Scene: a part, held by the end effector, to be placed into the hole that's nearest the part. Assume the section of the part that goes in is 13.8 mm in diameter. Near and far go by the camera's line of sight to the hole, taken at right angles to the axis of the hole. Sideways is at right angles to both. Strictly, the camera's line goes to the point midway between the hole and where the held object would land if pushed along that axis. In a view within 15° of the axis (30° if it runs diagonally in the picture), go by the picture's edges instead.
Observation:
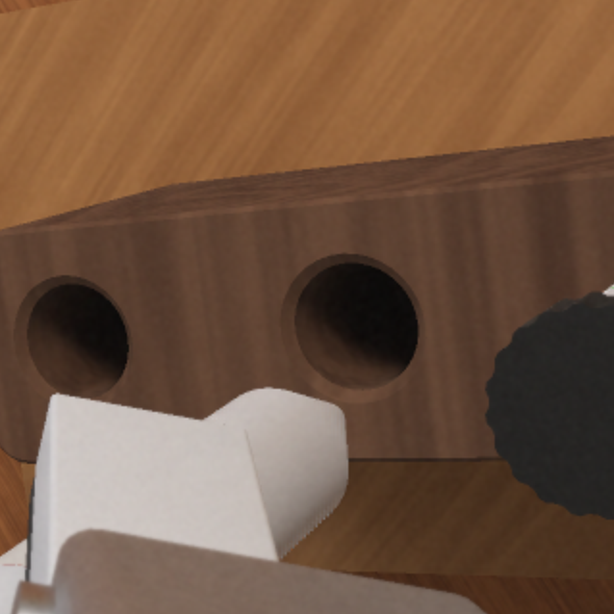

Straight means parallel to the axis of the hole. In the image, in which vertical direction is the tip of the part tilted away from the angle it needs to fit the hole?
Up
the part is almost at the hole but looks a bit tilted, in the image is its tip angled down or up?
its tip is angled up.
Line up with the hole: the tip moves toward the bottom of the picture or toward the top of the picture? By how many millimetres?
up, 7.0 mm
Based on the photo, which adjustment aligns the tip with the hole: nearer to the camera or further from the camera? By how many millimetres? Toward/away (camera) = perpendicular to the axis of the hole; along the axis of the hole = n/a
further, 1.9 mm
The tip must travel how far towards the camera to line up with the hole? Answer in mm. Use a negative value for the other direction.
-1.9
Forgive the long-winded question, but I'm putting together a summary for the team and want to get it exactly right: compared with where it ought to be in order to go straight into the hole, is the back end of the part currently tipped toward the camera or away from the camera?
Away
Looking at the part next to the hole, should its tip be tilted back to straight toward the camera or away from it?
Its tip should be tilted back away from the camera.
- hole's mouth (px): (351, 328)
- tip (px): (329, 419)
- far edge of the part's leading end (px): (315, 426)
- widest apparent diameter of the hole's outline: 131 px
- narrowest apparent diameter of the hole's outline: 120 px
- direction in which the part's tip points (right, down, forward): [0.53, -0.23, 0.82]
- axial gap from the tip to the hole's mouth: 20.4 mm
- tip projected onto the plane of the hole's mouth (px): (398, 375)
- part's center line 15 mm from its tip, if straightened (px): (268, 458)
